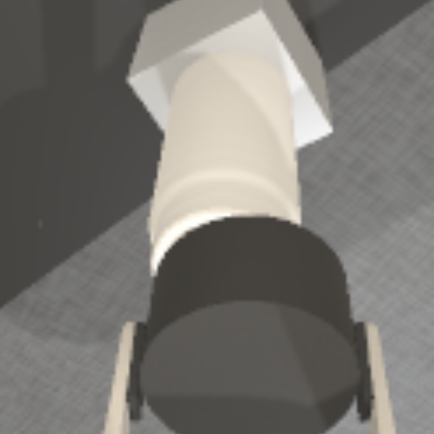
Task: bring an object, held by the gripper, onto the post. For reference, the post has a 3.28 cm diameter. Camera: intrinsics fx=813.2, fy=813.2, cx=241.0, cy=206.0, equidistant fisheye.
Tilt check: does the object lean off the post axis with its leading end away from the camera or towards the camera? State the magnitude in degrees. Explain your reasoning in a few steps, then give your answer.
Leading end at (250, 294)
20 mm back along its center line: (250, 370)
If it were straight, that would be at (249, 372)
The difference has a component of 2.0 px towards the camera
At about 4.07 px/mm, that's 2.0 / 4.07 = 0.5 mm
Its rear end leans asin(0.5 / 20) = 1° that way, so its leading end points away from the camera
Answer: away, 1°

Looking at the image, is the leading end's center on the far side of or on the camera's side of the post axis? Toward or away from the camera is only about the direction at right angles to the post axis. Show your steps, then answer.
Leading end at (250, 294), post at (223, 269)
Gap along the axis ≈ 27.4 mm
Pushed straight on, it lands at (251, 208)
Its miss has a component of 61.6 px towards the camera
Scale that way ≈ 3.62 px/mm
Offset = 61.6 / 3.62 = 17.0 mm
Answer: camera's side

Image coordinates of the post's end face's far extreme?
(222, 320)

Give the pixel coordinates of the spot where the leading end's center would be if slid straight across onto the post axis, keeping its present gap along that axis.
(218, 356)
